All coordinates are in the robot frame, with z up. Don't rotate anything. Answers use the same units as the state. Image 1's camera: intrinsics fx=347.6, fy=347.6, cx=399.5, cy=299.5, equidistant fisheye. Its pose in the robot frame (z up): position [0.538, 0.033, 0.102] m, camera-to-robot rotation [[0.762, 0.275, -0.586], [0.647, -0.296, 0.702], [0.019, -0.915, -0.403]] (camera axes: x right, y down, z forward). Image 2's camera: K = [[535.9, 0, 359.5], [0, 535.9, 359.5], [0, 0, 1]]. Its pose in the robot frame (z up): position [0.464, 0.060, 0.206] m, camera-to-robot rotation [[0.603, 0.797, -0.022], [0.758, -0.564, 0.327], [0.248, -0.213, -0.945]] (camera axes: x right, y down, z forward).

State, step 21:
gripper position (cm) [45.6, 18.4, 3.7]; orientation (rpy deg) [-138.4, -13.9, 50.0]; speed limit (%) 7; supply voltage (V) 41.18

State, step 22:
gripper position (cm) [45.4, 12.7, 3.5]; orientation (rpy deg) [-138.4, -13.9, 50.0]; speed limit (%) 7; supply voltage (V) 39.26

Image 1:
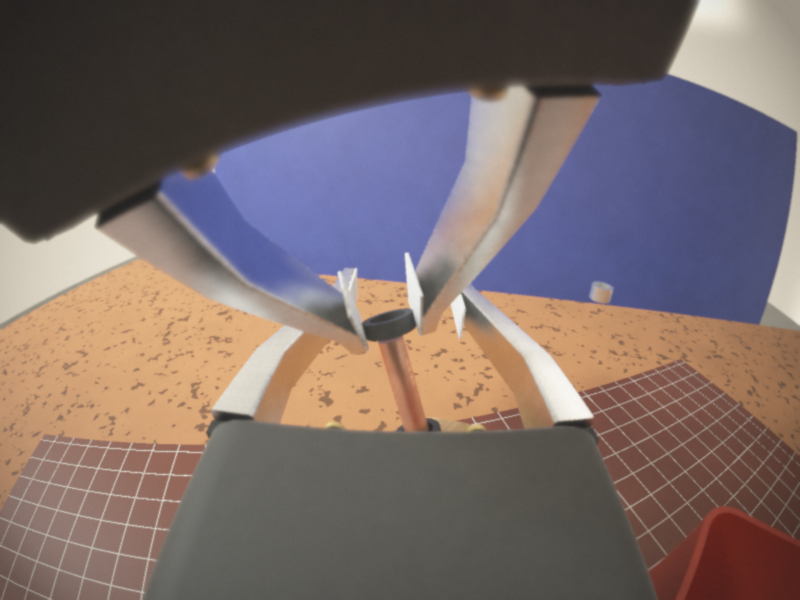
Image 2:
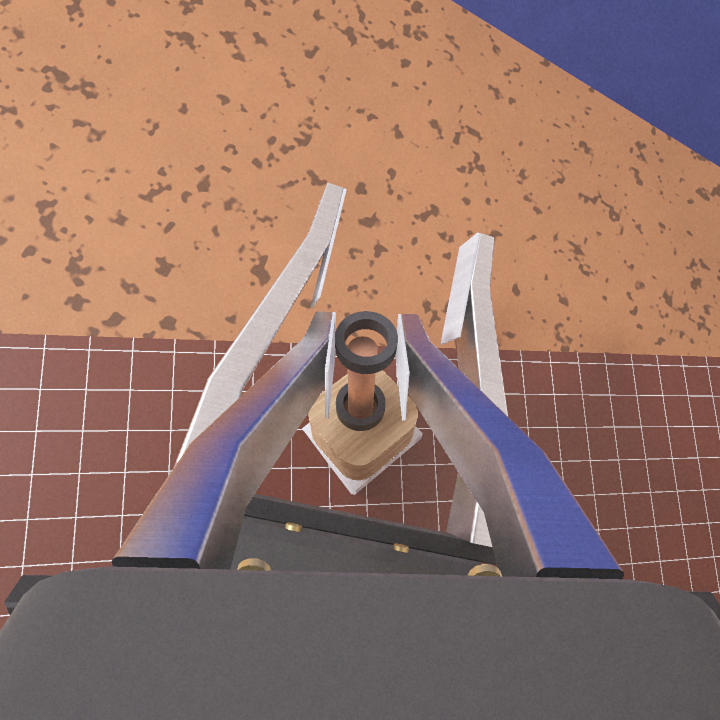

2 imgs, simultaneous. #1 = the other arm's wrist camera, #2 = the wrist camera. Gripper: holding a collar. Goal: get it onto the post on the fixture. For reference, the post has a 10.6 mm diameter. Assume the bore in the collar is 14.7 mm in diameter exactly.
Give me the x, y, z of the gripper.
[45.4, 12.7, 3.5]
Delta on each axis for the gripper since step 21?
[-0.2, -5.7, -0.2]
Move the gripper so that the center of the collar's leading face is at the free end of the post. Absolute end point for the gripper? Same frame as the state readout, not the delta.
[45.4, 12.7, 3.2]
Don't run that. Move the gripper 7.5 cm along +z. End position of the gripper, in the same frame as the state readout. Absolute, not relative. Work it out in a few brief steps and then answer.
Now at [45.4, 12.7, 3.5]
Move by [0.0, 0.0, 7.5]
x: 45.4 + 0.0 = 45.4
y: 12.7 + 0.0 = 12.7
z: 3.5 + 7.5 = 11.0
=> [45.4, 12.7, 11.0]
